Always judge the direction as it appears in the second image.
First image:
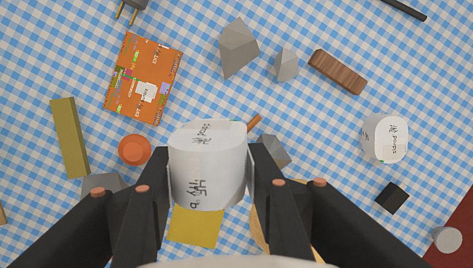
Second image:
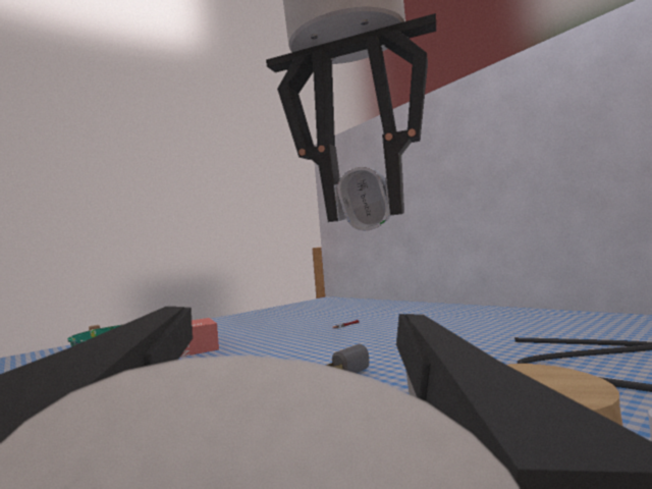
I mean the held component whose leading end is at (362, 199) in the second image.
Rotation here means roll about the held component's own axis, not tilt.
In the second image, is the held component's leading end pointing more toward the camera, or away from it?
Toward
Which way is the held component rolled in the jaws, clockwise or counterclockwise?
Counterclockwise
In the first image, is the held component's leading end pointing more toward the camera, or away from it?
Away
